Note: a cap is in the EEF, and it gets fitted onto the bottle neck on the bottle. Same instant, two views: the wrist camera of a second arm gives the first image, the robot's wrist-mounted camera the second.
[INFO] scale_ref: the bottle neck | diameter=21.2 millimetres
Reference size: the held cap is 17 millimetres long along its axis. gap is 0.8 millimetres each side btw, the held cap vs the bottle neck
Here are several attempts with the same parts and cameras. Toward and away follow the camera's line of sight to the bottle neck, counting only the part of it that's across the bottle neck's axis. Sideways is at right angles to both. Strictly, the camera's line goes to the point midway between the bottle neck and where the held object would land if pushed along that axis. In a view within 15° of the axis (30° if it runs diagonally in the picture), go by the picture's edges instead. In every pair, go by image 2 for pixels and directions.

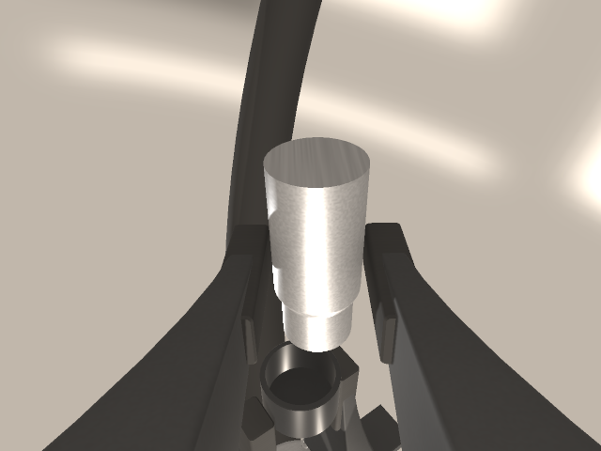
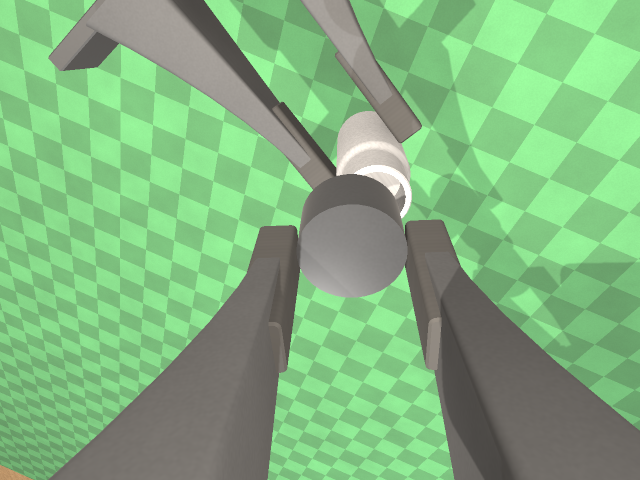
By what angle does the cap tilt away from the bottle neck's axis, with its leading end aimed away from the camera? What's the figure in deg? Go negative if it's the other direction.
-2
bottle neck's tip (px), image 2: (376,199)
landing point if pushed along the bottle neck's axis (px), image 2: (349,195)
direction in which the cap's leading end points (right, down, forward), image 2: [0.03, -0.53, 0.85]

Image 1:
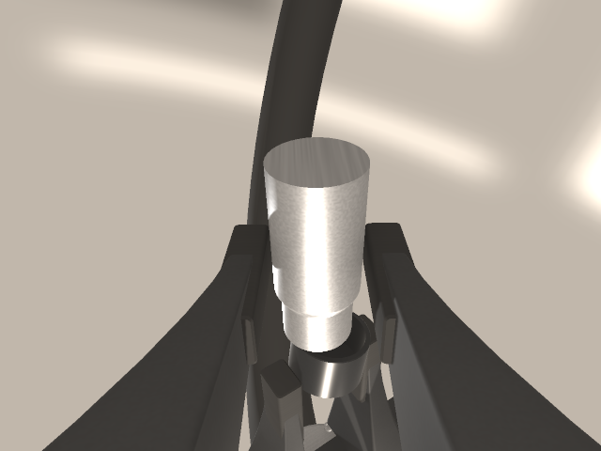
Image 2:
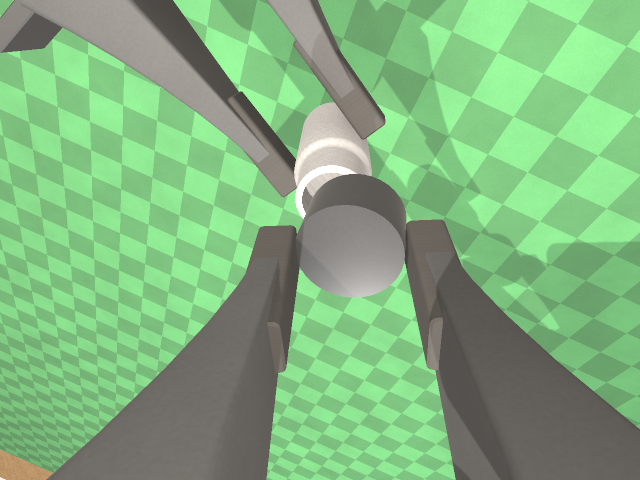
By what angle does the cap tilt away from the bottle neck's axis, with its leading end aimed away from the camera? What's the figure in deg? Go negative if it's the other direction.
0
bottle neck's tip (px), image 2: (332,200)
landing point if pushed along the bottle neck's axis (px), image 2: (355,203)
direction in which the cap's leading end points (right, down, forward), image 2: [0.17, -0.53, 0.83]

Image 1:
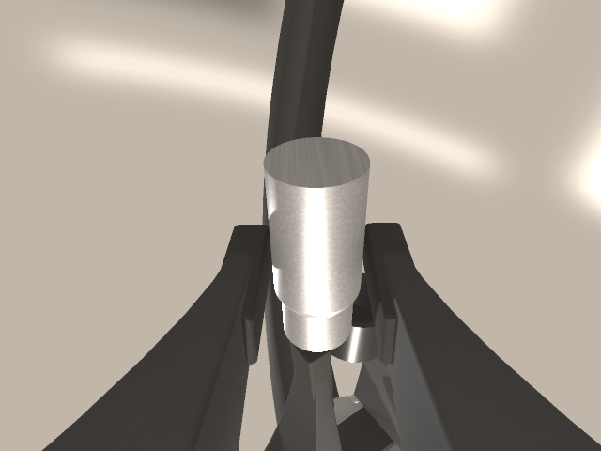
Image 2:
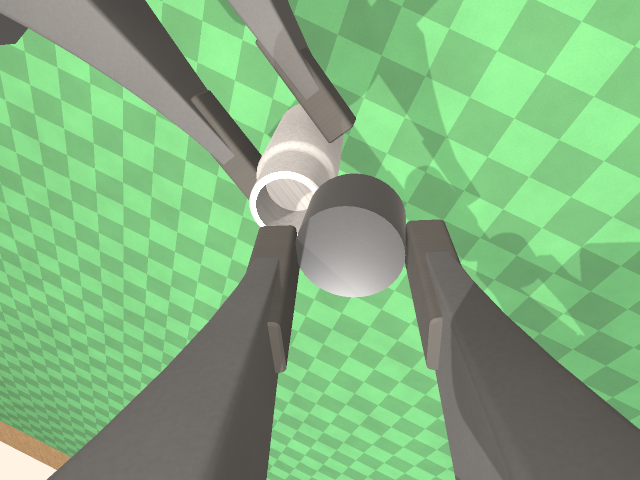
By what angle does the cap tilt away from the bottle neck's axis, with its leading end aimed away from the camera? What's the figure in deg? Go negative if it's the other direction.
-2
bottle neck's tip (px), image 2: (287,207)
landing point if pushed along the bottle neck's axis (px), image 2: (356,215)
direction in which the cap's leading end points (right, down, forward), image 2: [0.16, -0.55, 0.82]

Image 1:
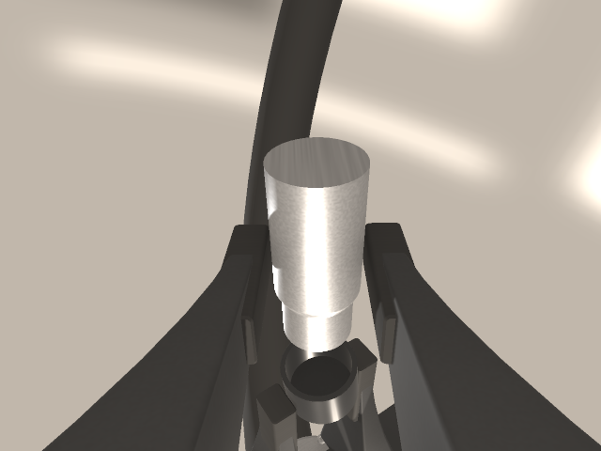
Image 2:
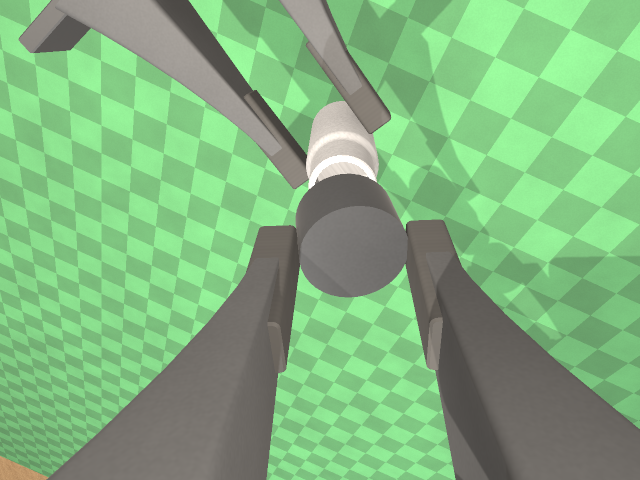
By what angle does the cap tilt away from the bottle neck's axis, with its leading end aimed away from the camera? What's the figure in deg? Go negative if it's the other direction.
-3
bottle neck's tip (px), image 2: (342,188)
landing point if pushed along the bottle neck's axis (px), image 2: (343,188)
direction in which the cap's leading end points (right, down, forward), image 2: [-0.10, -0.55, 0.83]

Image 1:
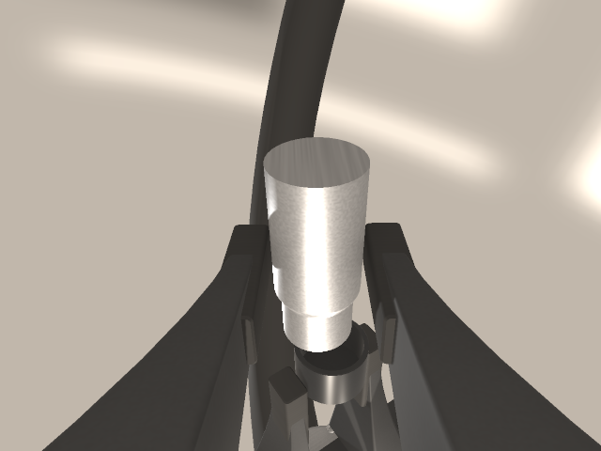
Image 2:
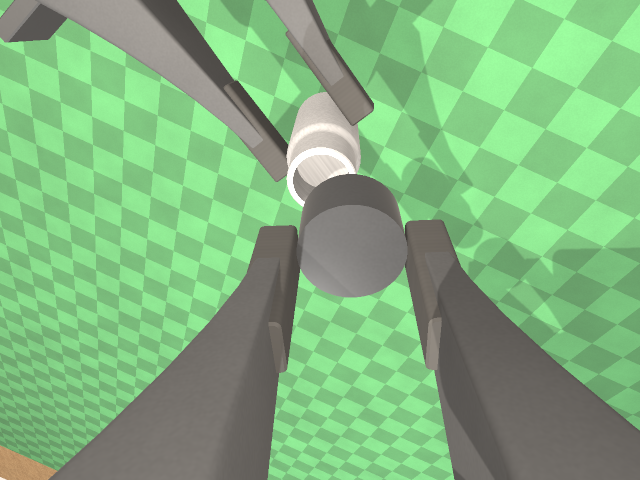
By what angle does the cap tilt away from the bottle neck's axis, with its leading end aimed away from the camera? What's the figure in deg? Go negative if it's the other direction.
0
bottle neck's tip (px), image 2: (321,181)
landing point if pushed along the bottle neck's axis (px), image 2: (349,190)
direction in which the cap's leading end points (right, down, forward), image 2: [0.03, -0.53, 0.85]

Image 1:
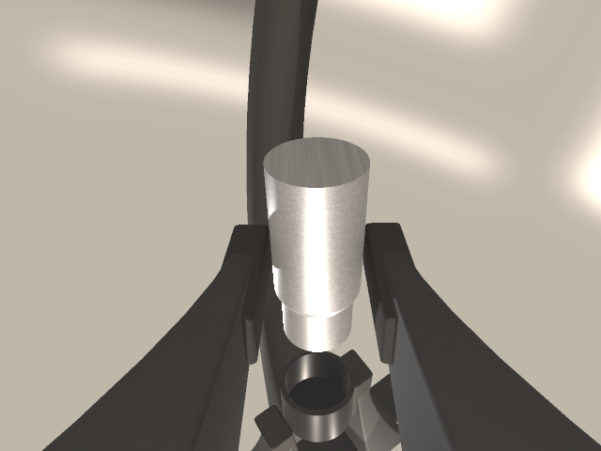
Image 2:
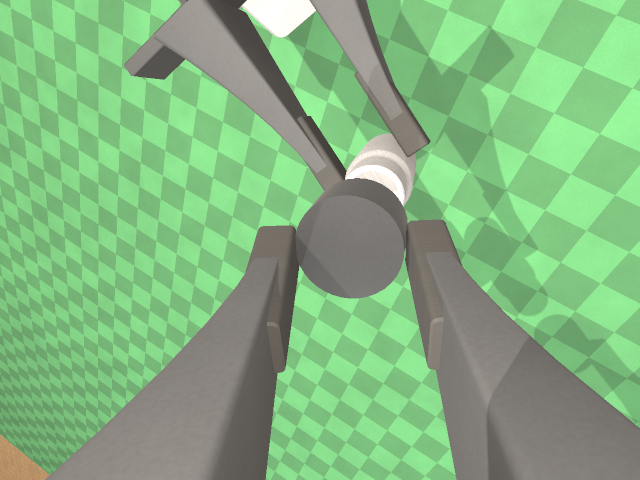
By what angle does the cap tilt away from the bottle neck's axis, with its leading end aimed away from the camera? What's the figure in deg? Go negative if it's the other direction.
0
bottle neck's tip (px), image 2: (372,196)
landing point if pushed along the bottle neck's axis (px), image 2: (371,197)
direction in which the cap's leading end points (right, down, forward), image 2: [0.22, -0.36, 0.91]
